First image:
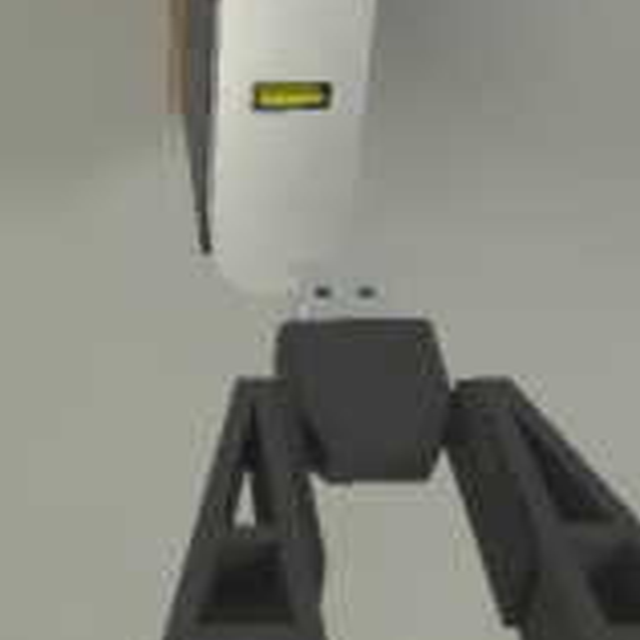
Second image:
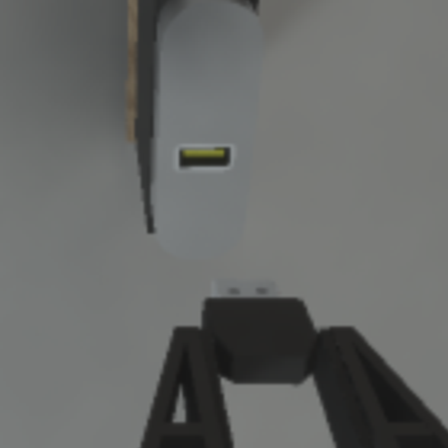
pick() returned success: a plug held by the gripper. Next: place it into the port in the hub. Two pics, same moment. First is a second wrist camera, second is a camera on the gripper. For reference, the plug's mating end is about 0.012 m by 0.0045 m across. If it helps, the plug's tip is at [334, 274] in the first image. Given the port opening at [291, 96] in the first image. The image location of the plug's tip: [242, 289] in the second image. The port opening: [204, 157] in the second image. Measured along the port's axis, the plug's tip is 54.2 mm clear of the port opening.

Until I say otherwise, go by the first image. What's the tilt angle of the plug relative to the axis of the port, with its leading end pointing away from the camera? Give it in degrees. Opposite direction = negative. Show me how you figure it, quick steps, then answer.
If it were straight, the plug would be seen about 34° from end-on
It's seen about 44° from end-on
Its tail end leans 44 - 34 = 10° farther from the camera, so its leading end points closer to the camera
Final answer: -10
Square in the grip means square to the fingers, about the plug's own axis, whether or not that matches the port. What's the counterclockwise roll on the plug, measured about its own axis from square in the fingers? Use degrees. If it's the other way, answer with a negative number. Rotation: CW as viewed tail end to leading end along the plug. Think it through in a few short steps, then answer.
Across its leading end, its midline runs from [287, 275] to [381, 273]
Square in the fingers, that would run from [287, 275] to [381, 273]
So it's rolled about 0°
Final answer: 0
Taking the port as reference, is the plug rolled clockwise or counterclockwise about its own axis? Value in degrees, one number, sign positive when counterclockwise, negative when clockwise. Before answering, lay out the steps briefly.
Across its leading end, its midline runs from [287, 275] to [381, 273]
Matched to the port, that would run from [287, 276] to [381, 273]
So it's rolled about 1° clockwise
Final answer: -1
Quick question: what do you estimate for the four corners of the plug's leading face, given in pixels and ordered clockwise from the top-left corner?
[289, 262], [384, 260], [378, 287], [285, 288]
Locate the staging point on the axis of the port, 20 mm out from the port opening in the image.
[308, 156]
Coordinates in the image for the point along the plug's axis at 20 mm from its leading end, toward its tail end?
[362, 390]
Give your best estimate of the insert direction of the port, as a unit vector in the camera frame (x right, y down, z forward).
[0.00, -0.60, 0.80]
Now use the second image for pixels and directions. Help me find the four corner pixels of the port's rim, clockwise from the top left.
[179, 148], [230, 147], [229, 166], [178, 167]
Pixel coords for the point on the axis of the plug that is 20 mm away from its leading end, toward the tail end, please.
[257, 337]
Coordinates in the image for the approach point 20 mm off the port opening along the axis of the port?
[214, 197]
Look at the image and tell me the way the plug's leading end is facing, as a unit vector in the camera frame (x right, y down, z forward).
[0.03, -0.46, 0.88]
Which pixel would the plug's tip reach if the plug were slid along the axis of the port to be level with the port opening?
[209, 163]
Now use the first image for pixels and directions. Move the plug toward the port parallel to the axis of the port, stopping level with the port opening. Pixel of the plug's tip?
[284, 87]
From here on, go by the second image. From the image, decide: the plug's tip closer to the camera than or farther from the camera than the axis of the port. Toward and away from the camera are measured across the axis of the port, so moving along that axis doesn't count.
Farther
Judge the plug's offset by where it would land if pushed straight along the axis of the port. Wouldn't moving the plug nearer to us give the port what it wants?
Yes
